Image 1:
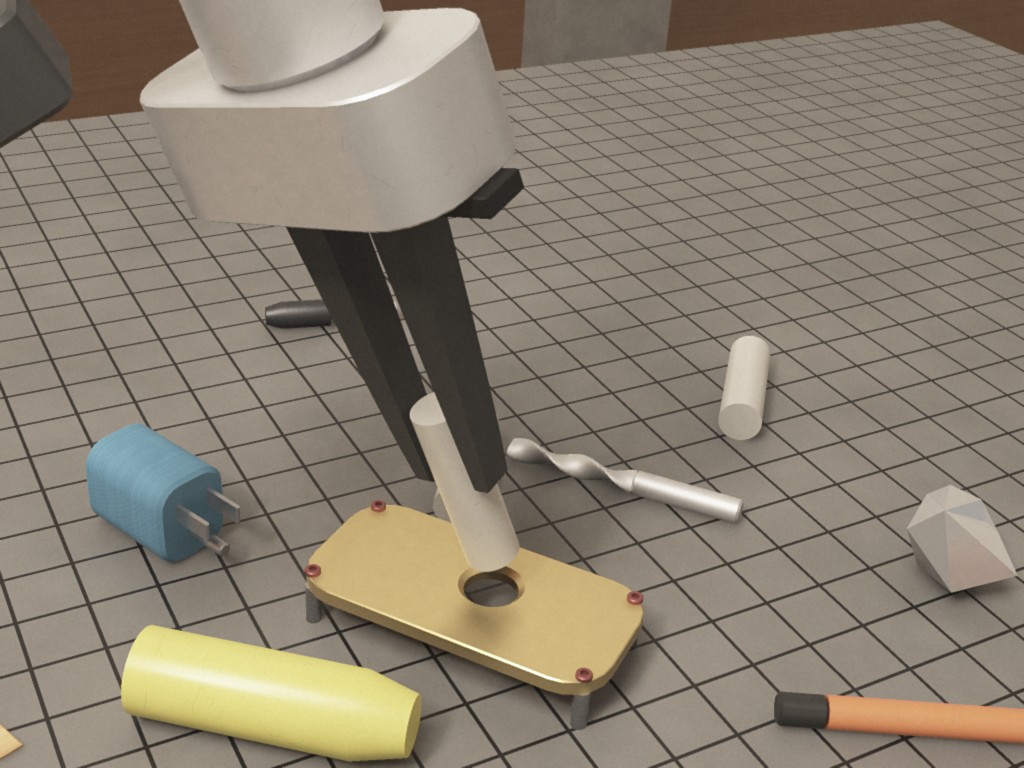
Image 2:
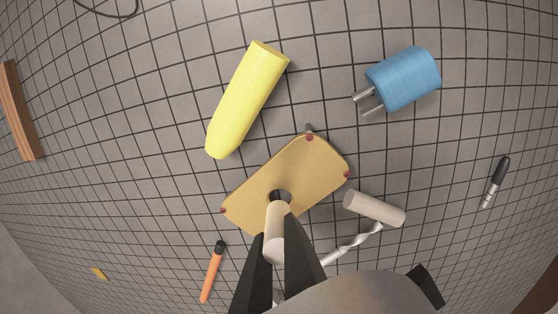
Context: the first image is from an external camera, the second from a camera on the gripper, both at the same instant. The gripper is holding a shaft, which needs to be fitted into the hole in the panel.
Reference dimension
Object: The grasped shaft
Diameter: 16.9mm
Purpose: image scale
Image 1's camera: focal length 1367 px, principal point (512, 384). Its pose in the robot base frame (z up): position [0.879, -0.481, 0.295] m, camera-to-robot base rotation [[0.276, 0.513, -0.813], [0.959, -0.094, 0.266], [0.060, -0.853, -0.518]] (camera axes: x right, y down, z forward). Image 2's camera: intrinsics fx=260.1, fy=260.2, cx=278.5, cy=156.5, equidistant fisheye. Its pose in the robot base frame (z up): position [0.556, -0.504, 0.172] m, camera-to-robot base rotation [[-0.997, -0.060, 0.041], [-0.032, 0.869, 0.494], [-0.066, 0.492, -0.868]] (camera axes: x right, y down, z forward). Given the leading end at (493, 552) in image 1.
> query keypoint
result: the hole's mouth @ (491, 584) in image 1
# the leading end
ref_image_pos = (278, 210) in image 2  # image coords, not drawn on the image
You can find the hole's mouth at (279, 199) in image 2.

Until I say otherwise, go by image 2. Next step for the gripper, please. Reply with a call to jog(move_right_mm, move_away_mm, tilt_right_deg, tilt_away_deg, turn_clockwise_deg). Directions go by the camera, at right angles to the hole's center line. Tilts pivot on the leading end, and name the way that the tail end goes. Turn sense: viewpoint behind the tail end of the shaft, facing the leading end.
jog(0.1, 0.2, -2, 19, 0)
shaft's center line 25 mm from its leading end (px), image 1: (469, 490)
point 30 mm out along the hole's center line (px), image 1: (496, 507)
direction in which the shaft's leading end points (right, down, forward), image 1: [0.27, 0.80, 0.53]
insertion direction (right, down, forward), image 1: [-0.06, 0.85, 0.52]
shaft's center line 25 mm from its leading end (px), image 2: (278, 225)
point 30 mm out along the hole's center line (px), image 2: (277, 227)
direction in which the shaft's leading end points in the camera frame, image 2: [0.00, -0.18, 0.98]
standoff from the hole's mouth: 12.9 mm
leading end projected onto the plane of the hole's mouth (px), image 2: (279, 199)
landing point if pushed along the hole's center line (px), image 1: (490, 585)
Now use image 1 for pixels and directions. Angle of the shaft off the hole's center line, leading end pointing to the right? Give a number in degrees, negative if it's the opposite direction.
+19
